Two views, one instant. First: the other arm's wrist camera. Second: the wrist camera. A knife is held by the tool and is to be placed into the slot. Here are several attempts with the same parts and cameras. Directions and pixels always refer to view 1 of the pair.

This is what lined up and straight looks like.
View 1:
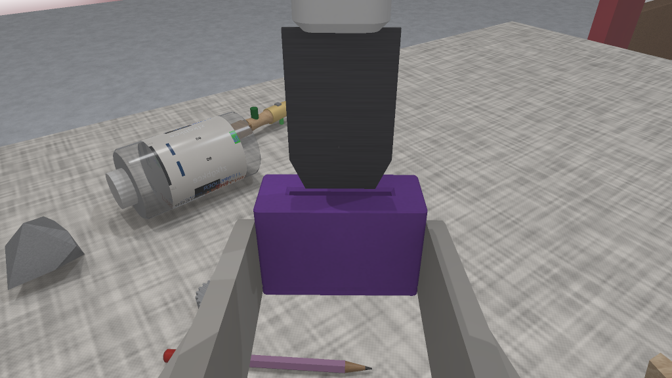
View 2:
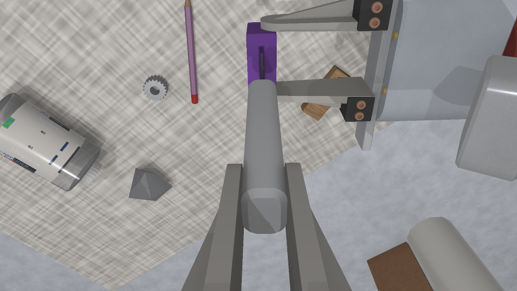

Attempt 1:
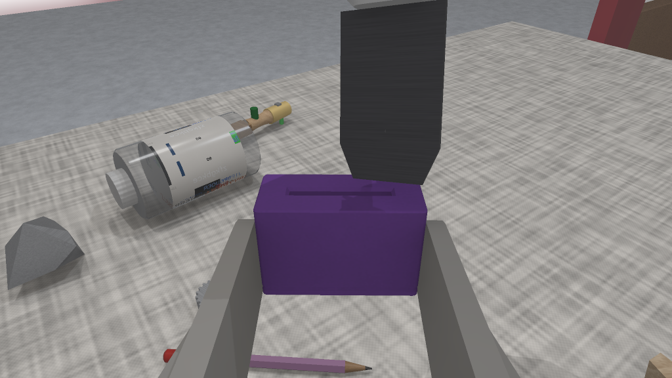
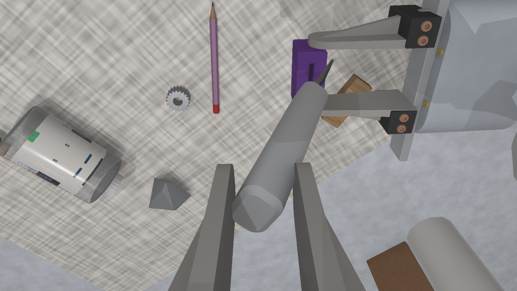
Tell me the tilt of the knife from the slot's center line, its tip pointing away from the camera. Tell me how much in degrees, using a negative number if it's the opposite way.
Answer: -21
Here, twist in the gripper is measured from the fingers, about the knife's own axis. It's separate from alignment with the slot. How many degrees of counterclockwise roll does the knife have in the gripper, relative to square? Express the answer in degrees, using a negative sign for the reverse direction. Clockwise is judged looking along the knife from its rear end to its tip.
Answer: -30
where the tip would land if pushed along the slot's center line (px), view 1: (385,204)
